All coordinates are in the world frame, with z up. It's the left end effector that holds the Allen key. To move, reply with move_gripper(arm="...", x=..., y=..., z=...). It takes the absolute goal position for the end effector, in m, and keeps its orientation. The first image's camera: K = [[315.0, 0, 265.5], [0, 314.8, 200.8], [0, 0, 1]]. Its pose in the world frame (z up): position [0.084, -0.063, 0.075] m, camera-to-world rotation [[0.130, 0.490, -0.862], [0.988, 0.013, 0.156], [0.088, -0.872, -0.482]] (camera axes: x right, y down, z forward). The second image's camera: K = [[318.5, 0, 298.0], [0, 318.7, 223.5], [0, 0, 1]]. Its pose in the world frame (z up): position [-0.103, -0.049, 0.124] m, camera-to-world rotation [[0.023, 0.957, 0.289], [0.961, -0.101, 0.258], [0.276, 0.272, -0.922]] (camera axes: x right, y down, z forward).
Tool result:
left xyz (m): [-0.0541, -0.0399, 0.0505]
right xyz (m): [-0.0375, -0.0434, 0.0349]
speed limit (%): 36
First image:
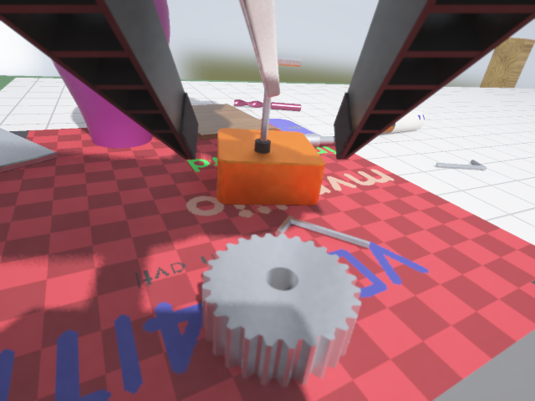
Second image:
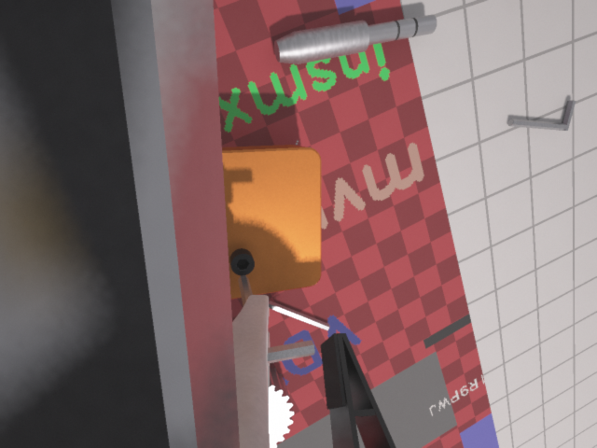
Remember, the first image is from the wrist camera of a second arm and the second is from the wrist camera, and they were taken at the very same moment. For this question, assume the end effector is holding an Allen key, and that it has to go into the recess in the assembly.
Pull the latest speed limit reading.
36%
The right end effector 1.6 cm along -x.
move_gripper(arm="right", x=-0.0535, y=-0.0434, z=0.0349)
